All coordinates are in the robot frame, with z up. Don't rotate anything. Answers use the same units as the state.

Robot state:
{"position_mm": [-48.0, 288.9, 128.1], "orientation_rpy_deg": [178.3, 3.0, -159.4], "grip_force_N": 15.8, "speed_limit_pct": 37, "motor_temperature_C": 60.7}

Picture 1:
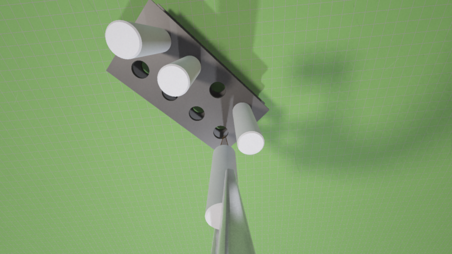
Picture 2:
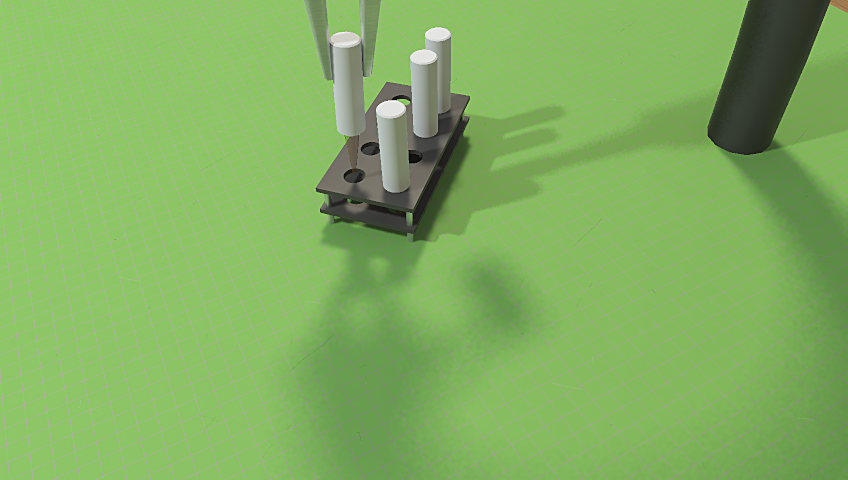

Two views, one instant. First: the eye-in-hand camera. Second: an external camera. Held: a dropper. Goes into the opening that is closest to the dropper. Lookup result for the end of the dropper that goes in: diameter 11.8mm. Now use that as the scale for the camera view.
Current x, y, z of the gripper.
[-48.0, 288.9, 128.1]
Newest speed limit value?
37%
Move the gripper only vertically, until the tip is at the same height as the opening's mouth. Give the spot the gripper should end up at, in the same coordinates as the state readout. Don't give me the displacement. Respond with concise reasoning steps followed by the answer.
Now at [-48.0, 288.9, 128.1]
Move by [0.0, 0.0, -6.2]
x: -48.0 + 0.0 = -48.0
y: 288.9 + 0.0 = 288.9
z: 128.1 - 6.2 = 121.9
=> [-48.0, 288.9, 121.9]
